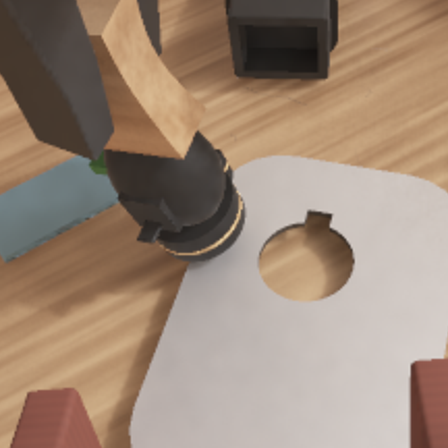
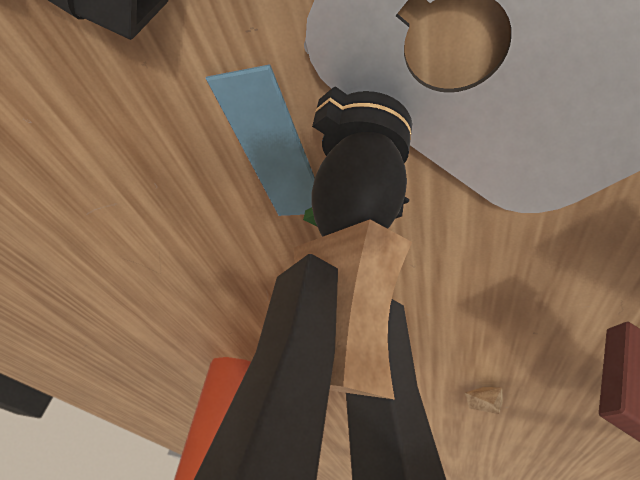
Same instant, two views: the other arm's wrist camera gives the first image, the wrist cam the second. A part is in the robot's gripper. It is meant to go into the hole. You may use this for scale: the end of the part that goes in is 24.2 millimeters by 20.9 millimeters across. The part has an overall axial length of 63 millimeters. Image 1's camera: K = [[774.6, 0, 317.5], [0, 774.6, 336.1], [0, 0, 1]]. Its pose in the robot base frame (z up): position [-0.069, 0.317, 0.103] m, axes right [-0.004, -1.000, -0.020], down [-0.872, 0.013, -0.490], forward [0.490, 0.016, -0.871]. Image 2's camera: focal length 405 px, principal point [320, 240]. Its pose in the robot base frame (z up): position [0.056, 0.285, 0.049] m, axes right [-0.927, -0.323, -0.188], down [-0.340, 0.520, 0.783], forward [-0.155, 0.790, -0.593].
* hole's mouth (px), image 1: [306, 260]
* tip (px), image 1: [203, 223]
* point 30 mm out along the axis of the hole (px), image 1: [300, 169]
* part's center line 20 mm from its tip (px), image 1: [165, 170]
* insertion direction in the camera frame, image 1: [0.02, 0.49, 0.87]
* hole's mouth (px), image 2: [455, 46]
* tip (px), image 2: [369, 120]
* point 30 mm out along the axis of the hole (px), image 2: [457, 137]
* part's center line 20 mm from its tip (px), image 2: [357, 189]
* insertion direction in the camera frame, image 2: [0.19, -0.78, 0.59]
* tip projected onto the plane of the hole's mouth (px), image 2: [371, 114]
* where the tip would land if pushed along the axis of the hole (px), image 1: [204, 230]

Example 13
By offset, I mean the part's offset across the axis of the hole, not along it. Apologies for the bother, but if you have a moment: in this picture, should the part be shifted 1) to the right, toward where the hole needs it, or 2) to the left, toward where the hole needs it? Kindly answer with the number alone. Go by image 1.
1

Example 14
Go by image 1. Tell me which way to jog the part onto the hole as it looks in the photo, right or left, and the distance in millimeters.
Right, 21 millimeters

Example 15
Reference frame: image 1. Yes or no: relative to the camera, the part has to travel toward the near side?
Yes

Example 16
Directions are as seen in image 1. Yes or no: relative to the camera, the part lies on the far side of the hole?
Yes

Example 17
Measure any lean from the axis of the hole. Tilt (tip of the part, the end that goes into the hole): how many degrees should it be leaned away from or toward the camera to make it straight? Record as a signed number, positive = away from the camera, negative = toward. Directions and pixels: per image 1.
-2°

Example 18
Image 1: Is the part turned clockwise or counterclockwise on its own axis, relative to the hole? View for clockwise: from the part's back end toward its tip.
clockwise

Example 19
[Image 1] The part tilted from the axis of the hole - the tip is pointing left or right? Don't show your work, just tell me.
right

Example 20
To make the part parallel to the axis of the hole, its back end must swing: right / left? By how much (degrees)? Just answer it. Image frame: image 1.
14° right

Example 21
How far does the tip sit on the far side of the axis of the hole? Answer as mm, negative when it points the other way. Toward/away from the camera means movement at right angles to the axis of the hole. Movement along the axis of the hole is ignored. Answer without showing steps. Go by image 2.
18

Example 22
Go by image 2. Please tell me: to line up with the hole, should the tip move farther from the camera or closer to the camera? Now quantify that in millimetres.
18 mm closer
